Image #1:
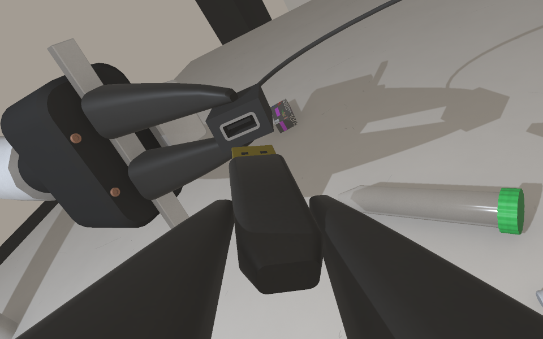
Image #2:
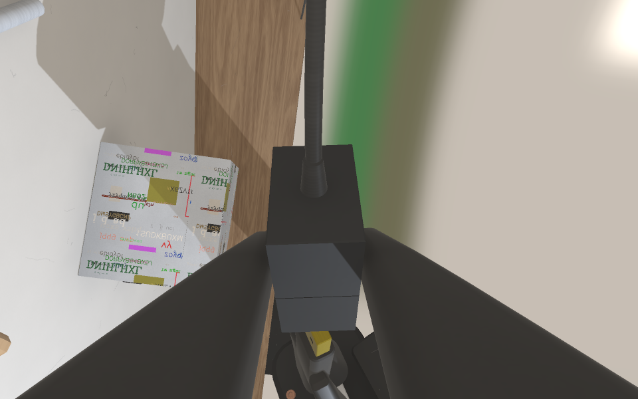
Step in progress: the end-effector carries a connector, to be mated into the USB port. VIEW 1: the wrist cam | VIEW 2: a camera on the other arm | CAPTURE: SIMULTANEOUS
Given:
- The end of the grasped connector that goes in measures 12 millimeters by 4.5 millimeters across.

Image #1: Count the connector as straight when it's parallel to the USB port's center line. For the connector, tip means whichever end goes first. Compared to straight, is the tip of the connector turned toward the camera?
No
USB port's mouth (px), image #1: [239, 126]
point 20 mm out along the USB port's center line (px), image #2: [318, 325]
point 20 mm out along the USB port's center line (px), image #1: [236, 145]
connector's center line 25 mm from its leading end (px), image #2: [313, 347]
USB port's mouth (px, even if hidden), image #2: [316, 282]
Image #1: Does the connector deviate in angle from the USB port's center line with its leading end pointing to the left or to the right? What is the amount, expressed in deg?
7.4° left
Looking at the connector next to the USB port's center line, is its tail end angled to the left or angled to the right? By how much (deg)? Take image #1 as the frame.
7.4° right
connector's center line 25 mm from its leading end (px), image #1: [263, 192]
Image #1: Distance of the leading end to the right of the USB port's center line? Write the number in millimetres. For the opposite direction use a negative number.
5
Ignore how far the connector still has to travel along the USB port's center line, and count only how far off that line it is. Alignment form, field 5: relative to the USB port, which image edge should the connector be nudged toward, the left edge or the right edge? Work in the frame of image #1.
Left edge
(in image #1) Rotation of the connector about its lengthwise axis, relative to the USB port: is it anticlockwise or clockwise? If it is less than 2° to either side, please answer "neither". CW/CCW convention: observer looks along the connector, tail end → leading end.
clockwise
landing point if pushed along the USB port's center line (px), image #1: [254, 122]
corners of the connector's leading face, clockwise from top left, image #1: [231, 147], [272, 144], [272, 158], [232, 161]
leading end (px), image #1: [252, 153]
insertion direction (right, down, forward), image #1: [-0.02, -0.43, 0.90]
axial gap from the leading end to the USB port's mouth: 30 mm
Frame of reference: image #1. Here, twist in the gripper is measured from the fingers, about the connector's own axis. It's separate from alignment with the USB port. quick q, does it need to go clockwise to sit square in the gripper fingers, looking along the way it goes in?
no
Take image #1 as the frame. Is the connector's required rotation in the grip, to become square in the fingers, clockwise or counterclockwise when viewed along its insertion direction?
Counterclockwise
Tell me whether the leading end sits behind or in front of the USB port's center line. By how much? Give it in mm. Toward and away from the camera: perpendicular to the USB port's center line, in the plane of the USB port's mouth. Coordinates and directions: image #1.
2 mm in front
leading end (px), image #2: [315, 321]
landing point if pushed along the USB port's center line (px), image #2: [312, 260]
